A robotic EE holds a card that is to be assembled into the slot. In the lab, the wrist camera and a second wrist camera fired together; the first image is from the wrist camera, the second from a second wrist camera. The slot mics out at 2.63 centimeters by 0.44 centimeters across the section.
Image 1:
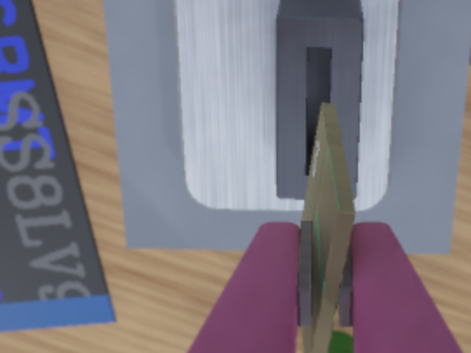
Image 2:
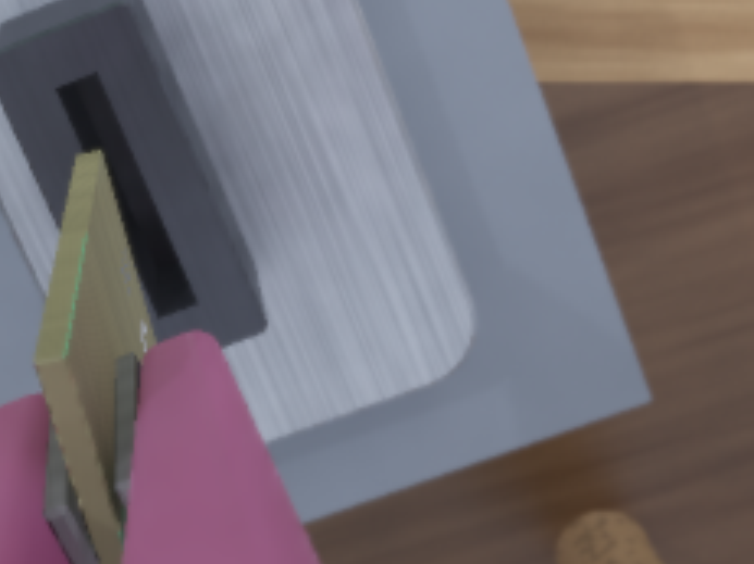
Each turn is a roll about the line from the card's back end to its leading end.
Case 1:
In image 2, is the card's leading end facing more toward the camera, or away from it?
Away
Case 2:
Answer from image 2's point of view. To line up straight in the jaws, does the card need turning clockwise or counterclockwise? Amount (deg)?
9 degrees counterclockwise
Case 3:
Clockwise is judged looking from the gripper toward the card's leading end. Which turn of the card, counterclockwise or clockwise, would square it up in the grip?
Counterclockwise
